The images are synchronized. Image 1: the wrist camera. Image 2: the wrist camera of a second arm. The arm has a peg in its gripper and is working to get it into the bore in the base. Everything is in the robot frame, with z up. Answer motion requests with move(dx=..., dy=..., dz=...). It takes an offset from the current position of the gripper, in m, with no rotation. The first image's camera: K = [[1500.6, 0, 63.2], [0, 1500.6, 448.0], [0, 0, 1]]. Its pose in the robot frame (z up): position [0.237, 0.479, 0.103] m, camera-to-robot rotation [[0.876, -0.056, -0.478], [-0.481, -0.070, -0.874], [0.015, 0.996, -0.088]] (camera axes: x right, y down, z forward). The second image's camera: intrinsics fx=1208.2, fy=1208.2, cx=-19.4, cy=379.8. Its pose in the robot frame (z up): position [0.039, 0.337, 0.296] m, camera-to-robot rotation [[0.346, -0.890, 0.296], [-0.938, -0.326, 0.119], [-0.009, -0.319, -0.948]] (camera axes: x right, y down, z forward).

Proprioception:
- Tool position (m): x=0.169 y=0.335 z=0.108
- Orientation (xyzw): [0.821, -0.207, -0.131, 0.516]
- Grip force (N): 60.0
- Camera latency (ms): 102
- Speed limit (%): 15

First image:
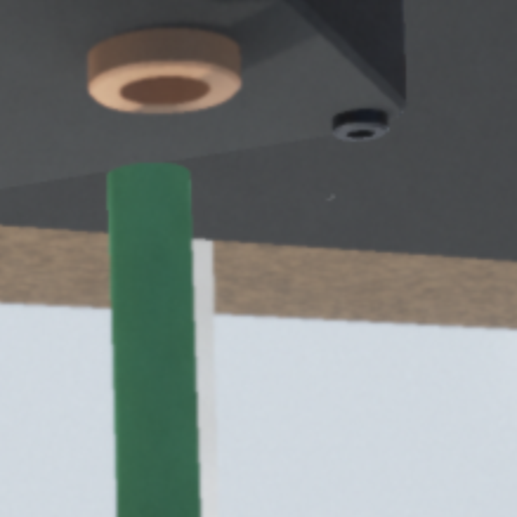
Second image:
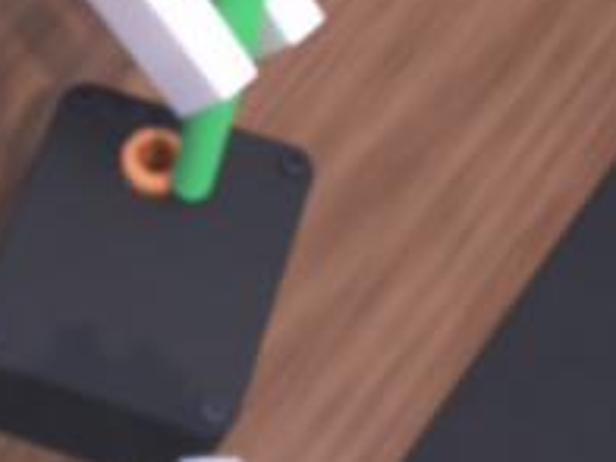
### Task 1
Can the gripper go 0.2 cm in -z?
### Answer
move(dx=0.000, dy=0.000, dz=-0.002)
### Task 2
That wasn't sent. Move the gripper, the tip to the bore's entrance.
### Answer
move(dx=0.006, dy=0.009, dz=-0.005)
